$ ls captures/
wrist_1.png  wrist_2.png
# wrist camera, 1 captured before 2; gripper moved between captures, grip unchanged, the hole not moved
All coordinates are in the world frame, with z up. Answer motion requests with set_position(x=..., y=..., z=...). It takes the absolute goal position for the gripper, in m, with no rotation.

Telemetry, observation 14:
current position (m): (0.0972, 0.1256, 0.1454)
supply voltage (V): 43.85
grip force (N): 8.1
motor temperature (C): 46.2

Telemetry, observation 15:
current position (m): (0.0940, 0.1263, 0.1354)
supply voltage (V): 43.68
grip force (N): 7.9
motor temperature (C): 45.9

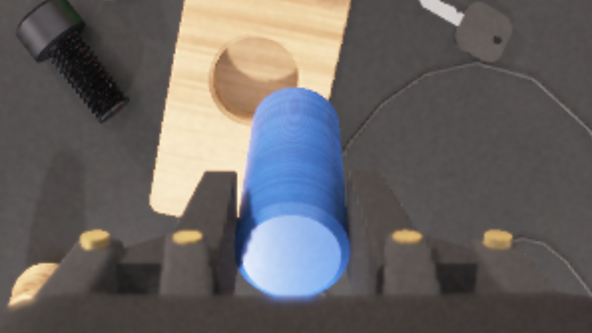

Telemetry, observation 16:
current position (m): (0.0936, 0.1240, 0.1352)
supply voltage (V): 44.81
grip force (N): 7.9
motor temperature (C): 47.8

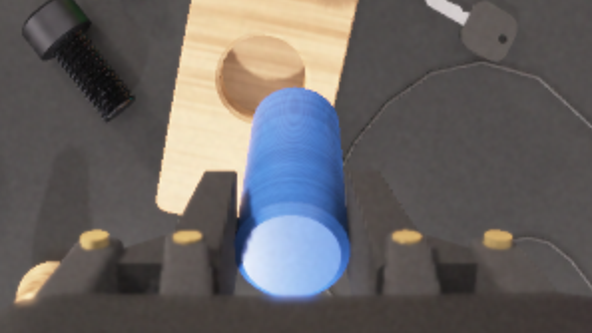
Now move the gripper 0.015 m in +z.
set_position(x=0.0936, y=0.1240, z=0.1502)
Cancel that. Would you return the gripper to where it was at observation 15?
set_position(x=0.0940, y=0.1263, z=0.1354)
